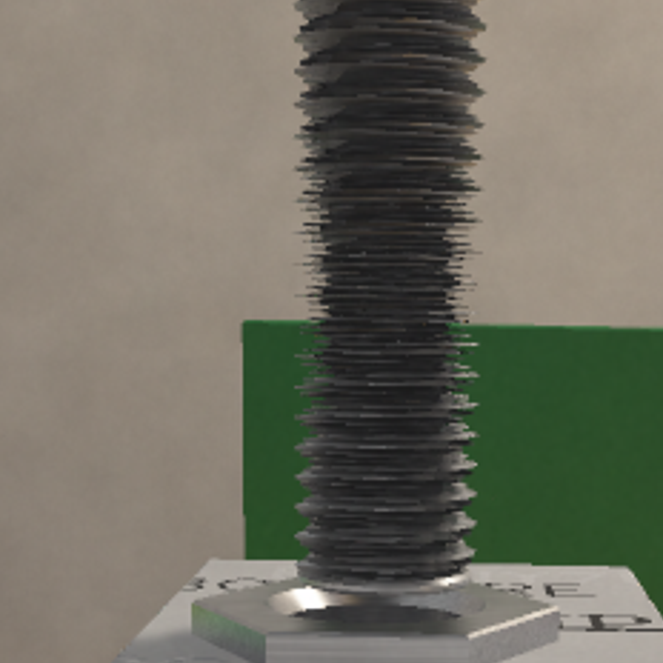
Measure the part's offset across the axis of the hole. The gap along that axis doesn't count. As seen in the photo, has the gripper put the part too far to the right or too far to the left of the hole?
It has put it too far to the right.

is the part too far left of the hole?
no
